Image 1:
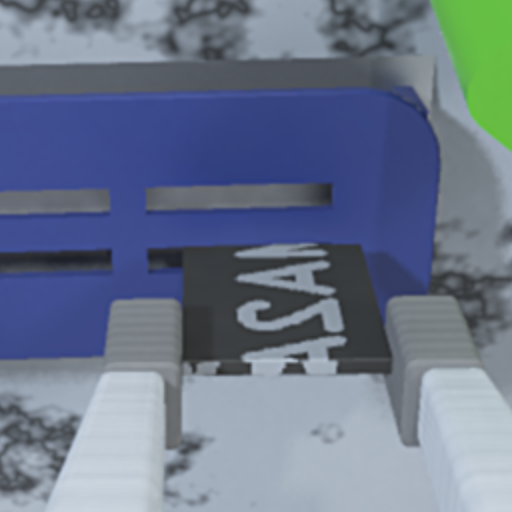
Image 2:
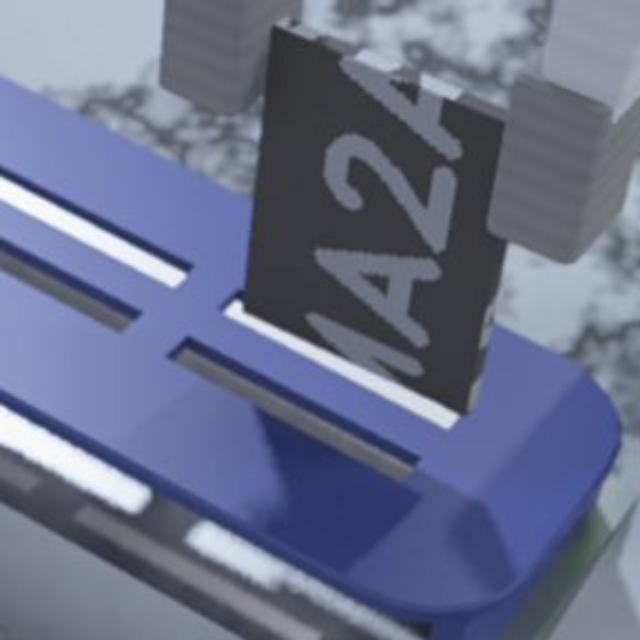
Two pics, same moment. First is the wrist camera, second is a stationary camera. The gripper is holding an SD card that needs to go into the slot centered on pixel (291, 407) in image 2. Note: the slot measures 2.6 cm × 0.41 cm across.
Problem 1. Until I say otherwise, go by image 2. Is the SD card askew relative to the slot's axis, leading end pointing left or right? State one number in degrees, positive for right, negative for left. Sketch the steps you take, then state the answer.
Leading end at (356, 359)
30 mm back along its center line: (397, 90)
If it were straight, that would be at (411, 97)
The difference has a component of 15.5 px left
At about 11.94 px/mm, that's 15.5 / 11.94 = 1.3 mm
Its rear end leans asin(1.3 / 30) = 2° that way, so its leading end points right
So: 2
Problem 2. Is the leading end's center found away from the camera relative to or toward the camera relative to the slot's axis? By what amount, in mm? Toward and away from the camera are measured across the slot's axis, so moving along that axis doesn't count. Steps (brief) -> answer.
Image 2: leading end at (356, 359), slot at (291, 407)
Image 1: leading end at (271, 251), slot at (239, 258)
Let g be the gap along the axis, d the offset away from image 2's camera, and s the offset to the right in image 2
s ≈ 5.0 mm
In image 2 it looks 5.4 mm out along the axis: 0.73 g + 0.68 d - 0.01 s = 5.4
In image 1 it looks -0.2 mm out along the axis: 0.43 g - 0.88 d - 0.21 s = -0.2
Solving: g = 5.7 mm, d = 1.8 mm
So: 1.8 mm away
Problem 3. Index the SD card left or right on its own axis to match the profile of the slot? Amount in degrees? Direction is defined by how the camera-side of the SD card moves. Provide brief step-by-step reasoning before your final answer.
Across its leading end, its midline runs from (246, 308) to (470, 413)
Matched to the slot, that would run from (246, 308) to (470, 413)
So it's rolled about 0°
So: 0°
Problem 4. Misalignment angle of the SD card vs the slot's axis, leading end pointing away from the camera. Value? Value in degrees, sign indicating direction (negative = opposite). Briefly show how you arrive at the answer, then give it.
Leading end at (356, 359)
30 mm back along its center line: (397, 90)
If it were straight, that would be at (411, 97)
The difference has a component of 4.1 px away from the camera
At about 6.87 px/mm, that's 4.1 / 6.87 = 0.6 mm
Its rear end leans asin(0.6 / 30) = 1° that way, so its leading end points toward the camera
So: -1
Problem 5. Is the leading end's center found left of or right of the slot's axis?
Right
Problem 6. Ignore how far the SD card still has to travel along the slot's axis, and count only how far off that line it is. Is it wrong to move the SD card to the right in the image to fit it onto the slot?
Yes
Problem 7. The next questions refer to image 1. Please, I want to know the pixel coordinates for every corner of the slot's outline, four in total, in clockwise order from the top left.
(147, 248), (331, 242), (330, 269), (147, 274)
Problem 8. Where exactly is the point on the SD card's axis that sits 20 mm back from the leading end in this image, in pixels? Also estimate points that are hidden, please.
(280, 319)
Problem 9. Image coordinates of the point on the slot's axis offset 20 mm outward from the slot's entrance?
(252, 324)
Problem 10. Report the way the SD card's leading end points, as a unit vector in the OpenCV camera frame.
[0.00, -0.48, 0.88]
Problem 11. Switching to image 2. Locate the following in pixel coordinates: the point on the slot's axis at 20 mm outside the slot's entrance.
(322, 242)
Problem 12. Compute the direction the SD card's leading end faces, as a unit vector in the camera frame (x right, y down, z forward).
[-0.13, 0.77, 0.63]
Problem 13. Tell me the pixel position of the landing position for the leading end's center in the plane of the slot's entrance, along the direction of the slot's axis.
(347, 404)
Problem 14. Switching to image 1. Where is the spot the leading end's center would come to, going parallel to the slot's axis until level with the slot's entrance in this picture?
(267, 234)
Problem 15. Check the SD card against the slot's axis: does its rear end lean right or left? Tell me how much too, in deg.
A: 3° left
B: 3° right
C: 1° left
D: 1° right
A
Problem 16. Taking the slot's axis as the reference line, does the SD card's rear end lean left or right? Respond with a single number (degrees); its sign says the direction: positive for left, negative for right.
3
